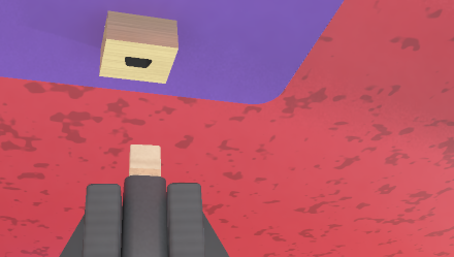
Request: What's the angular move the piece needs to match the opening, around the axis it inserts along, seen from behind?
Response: 6 degrees clockwise
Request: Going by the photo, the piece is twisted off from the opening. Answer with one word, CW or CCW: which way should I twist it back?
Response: CW
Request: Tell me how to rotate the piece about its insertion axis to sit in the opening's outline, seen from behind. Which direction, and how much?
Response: Clockwise, 6 degrees
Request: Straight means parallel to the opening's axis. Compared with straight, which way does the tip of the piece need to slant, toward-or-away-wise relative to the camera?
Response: Toward the camera
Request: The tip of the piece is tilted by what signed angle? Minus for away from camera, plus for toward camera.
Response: -4°
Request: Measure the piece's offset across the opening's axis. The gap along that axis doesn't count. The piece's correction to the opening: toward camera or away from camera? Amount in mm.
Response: Away from camera, 8.9 mm.
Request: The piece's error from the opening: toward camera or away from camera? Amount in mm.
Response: Toward camera, 8.9 mm.
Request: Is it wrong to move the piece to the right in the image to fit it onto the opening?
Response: Yes
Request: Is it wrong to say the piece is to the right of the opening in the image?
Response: No
